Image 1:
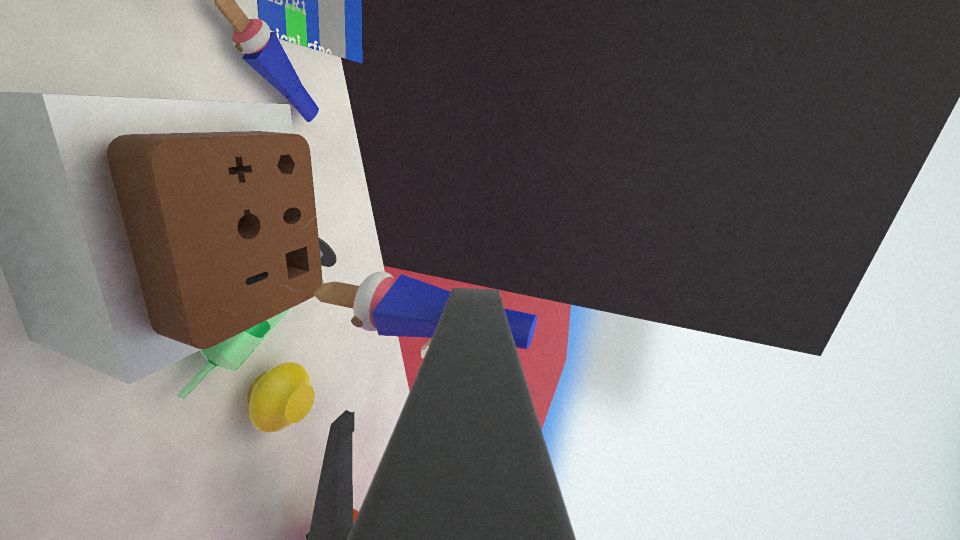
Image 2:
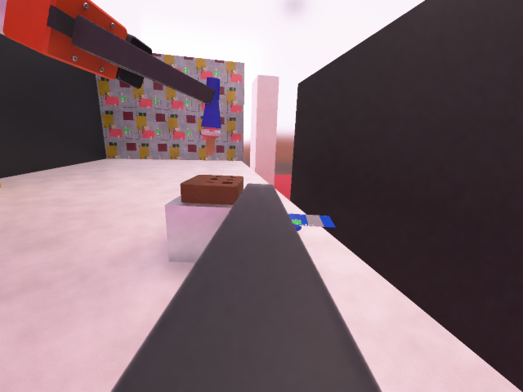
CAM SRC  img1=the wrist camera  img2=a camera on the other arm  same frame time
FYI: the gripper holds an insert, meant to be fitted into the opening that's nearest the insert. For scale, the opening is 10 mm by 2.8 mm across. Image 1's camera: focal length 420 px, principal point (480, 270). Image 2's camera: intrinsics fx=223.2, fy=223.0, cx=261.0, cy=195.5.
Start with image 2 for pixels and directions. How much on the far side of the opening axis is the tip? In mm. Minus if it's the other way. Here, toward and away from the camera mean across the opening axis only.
1.2
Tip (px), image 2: (209, 154)
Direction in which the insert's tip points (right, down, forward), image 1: [-0.94, -0.15, 0.30]
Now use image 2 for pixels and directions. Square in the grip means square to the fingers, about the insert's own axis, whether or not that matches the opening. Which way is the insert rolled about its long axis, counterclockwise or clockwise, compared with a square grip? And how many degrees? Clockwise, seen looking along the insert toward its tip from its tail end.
Counterclockwise, 19°
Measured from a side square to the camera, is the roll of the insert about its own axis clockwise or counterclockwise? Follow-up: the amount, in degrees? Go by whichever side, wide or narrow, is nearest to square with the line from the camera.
Hard to tell from this view: probably between 22° clockwise and 28° counterclockwise. A closer look or another angle would help.
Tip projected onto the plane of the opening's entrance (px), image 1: (257, 274)
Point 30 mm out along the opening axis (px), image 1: (320, 294)
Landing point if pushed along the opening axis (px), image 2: (210, 181)
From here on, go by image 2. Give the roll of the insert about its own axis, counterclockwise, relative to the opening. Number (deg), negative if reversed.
19
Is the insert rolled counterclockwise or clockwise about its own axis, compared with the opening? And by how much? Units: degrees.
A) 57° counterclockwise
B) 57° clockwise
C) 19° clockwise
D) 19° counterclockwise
D
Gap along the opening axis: 29.3 mm
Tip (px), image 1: (319, 289)
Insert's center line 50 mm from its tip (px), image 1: (453, 316)
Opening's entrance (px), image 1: (257, 278)
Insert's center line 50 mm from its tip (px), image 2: (212, 105)
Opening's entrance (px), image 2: (209, 182)
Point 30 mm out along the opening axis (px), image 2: (209, 154)
